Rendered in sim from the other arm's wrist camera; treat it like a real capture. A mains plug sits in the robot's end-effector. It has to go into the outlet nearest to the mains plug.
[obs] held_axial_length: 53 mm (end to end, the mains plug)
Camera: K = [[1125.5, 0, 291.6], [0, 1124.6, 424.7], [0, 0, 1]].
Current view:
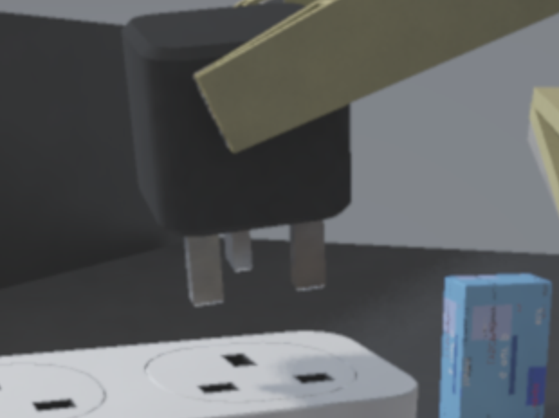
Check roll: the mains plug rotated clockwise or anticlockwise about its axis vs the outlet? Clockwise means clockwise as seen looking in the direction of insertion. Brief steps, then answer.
Across its tip, its midline runs from (182, 286) to (309, 267)
Matched to the outlet, that would run from (185, 289) to (307, 264)
So it's rolled about 7° clockwise
Answer: Clockwise
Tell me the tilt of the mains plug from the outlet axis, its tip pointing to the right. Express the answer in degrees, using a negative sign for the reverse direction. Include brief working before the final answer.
Tip at (247, 277)
50 mm back along its center line: (232, 37)
If it were straight, that would be at (252, 32)
The difference has a component of 19.3 px to the left
At about 5.08 px/mm, that's 19.3 / 5.08 = 3.8 mm
Its rear end leans asin(3.8 / 50) = 4° that way, so its tip points to the right
Answer: 4
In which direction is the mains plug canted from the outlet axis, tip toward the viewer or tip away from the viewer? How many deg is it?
10 degrees away
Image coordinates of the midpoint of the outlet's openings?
(250, 369)
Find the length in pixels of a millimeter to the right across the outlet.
4.5
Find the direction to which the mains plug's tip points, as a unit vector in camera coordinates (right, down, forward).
[0.04, 0.86, 0.51]
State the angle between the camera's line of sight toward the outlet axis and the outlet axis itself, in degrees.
72
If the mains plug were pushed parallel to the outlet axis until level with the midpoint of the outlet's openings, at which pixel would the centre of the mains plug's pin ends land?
(245, 366)
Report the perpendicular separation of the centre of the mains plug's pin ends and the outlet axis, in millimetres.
2.5
